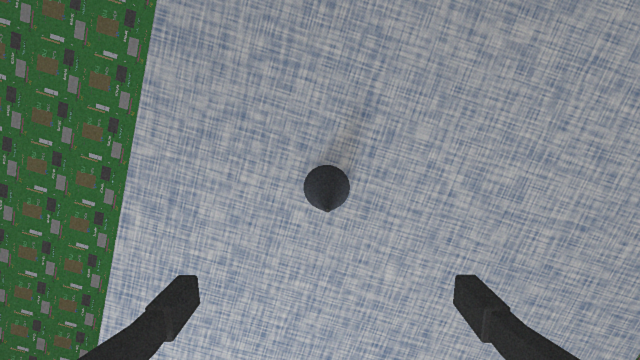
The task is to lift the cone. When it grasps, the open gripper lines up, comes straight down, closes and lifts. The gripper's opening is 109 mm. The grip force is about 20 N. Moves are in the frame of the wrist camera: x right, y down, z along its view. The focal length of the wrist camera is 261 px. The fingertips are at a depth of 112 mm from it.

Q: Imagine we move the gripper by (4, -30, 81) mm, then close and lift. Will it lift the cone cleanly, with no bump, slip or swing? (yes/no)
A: yes

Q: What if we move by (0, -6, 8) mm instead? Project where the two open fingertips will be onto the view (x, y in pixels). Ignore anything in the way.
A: (207, 268) and (444, 268)

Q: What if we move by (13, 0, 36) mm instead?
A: (250, 263) and (443, 262)

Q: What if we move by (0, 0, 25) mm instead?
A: (221, 269) and (428, 269)
